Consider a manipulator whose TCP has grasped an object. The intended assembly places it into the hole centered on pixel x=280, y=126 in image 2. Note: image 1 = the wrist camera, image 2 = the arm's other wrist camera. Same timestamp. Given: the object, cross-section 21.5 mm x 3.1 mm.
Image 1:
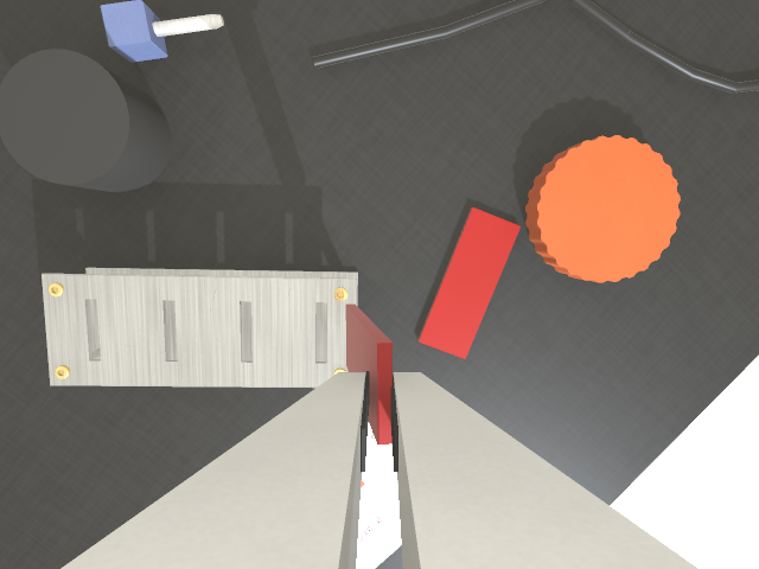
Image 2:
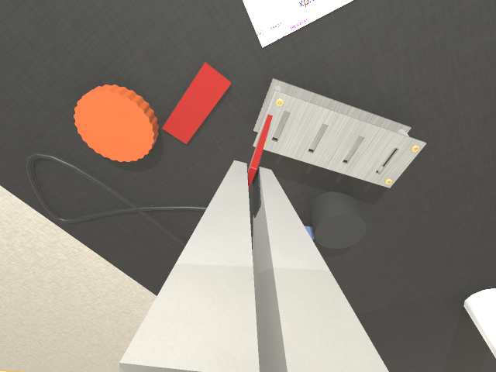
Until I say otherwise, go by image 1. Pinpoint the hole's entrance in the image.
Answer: (321, 333)
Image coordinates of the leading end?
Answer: (350, 335)
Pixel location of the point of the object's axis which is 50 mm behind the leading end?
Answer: (376, 379)
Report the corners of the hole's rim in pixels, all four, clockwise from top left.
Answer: (315, 302), (327, 302), (327, 363), (315, 363)
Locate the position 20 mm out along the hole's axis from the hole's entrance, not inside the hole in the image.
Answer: (314, 348)
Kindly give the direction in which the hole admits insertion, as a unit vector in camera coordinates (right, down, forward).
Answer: [-0.03, -0.12, 0.99]
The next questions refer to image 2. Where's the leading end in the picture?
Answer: (264, 129)
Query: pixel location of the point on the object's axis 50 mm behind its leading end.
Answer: (250, 173)
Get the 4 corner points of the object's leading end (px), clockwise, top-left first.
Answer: (268, 113), (272, 115), (261, 144), (257, 143)
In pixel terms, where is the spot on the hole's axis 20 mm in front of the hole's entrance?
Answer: (282, 141)
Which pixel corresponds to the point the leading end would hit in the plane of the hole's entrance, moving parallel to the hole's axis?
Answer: (264, 124)
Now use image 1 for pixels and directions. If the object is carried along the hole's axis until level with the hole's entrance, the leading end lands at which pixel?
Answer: (351, 329)
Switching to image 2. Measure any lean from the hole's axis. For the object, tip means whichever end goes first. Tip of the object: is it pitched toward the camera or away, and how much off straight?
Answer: Away, 2°
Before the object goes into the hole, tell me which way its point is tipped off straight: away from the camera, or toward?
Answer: Away
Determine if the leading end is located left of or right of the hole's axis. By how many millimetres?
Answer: Left, 10.4 mm
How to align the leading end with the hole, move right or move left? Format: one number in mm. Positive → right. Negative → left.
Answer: +10.4
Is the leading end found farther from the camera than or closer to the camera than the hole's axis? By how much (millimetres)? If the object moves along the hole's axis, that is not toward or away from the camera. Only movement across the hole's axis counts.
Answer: Closer, 3.5 mm
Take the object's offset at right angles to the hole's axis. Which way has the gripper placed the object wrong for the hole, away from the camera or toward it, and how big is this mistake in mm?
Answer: Toward the camera, 3.5 mm.
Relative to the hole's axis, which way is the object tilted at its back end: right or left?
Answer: Left
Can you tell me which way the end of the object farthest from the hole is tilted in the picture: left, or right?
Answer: Left
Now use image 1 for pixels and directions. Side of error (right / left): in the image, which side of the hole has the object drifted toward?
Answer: Right
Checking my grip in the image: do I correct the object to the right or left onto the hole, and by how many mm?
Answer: Left, 10.9 mm
